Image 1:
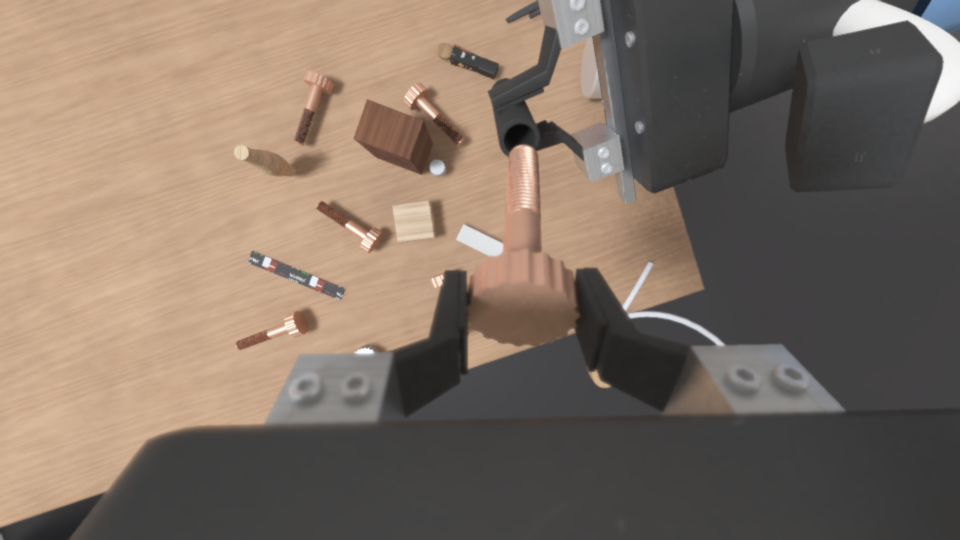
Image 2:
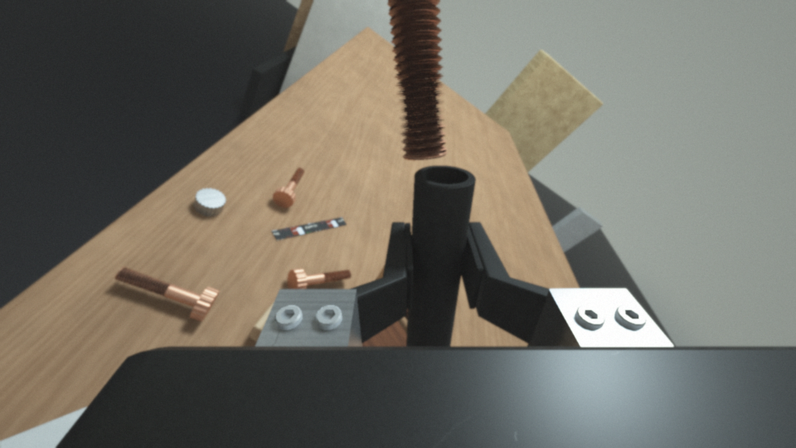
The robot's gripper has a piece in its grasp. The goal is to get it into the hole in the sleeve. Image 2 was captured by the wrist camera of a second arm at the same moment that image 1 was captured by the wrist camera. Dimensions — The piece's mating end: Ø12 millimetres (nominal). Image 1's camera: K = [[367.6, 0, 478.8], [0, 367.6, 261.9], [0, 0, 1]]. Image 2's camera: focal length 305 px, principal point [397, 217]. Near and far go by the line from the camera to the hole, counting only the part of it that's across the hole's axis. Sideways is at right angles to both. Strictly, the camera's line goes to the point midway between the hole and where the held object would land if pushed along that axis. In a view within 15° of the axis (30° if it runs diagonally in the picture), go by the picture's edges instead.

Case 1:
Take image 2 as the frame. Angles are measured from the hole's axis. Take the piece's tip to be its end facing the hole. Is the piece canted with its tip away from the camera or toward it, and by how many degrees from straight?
Tip toward the camera, 8°
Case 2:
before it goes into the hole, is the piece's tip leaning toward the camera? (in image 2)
yes
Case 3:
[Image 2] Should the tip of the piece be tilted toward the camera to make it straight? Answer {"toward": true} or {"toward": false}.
{"toward": false}
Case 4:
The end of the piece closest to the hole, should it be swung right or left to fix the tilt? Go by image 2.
It should be swung left.
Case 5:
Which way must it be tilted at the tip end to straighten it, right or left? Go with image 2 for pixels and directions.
left
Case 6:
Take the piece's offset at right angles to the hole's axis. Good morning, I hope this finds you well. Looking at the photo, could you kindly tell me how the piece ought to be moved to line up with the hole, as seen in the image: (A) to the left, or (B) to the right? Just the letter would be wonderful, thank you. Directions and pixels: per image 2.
B
